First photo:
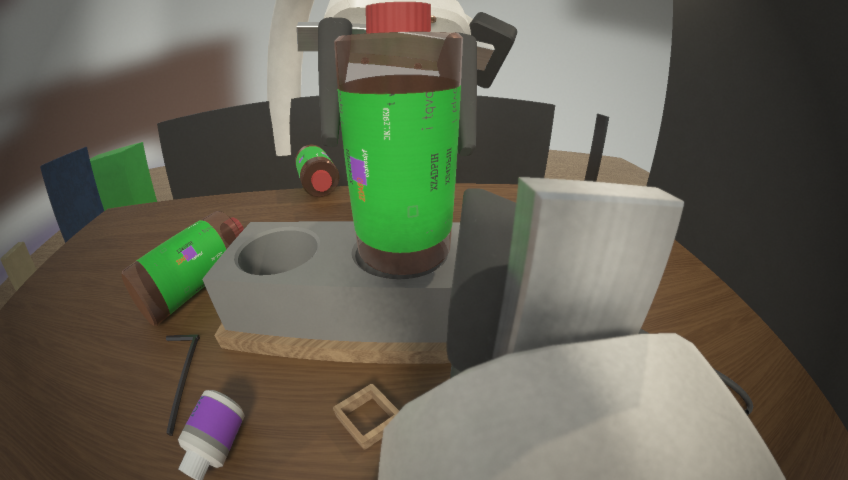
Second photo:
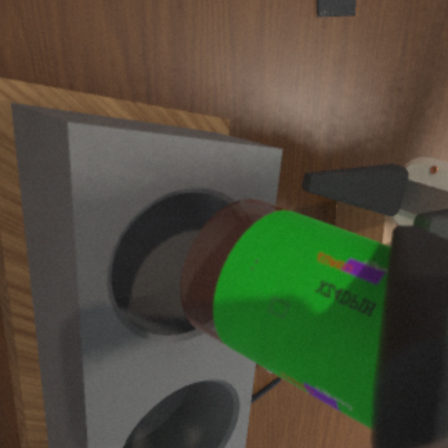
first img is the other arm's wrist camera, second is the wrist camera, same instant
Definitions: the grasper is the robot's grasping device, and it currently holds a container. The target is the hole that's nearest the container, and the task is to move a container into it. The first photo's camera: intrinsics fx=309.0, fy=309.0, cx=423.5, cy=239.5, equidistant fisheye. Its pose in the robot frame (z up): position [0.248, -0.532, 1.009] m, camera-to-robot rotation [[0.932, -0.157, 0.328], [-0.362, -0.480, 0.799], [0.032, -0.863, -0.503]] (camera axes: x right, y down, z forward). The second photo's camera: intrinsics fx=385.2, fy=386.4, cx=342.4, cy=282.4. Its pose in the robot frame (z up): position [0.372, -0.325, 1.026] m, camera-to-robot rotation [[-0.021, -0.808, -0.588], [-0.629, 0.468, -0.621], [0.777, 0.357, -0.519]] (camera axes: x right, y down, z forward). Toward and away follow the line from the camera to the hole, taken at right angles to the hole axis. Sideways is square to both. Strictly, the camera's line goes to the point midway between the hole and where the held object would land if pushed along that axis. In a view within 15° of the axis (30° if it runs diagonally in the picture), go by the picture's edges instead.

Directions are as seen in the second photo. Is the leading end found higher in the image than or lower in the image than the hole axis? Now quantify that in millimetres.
8.1 mm higher
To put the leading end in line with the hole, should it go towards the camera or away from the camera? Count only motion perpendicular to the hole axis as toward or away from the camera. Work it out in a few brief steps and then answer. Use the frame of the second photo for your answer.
The second photo: leading end at [235, 266], hole at [194, 269]
The first photo: leading end at [404, 244], hole at [399, 249]
Let g be the gap along the axis, d the offset away from the second photo's camera, and s the offset downward in the second photo
s ≈ -8.1 mm
In the second photo it looks 11.6 mm out along the axis: 0.63 g + 0.77 d + 0.03 s = 11.6
In the first photo it looks 2.7 mm out along the axis: 0.85 g - 0.44 d + 0.3 s = 2.7
Solving: g = 9.8 mm, d = 7.3 mm
Final answer: Towards
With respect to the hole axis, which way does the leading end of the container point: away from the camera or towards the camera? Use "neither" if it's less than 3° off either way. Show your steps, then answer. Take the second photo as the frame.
Leading end at [235, 266]
50 mm back along its center line: [352, 320]
If it were straight, that would be at [340, 322]
The difference has a component of 10.4 px away from the camera
At about 1.54 px/mm, that's 10.4 / 1.54 = 6.8 mm
Its rear end leans asin(6.8 / 50) = 8° that way, so its leading end points towards the camera
Final answer: Towards
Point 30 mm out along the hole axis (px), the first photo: [399, 204]
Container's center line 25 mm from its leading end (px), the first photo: [402, 207]
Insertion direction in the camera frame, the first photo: [-0.03, 0.86, 0.50]
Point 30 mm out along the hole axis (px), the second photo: [247, 300]
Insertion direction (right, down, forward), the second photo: [-0.78, -0.36, 0.52]
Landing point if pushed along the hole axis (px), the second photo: [219, 257]
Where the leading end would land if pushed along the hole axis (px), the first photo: [404, 259]
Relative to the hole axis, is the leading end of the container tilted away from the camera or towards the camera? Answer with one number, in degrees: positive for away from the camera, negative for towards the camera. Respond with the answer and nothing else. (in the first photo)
+8
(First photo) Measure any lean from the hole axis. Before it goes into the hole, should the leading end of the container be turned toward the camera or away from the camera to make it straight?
toward
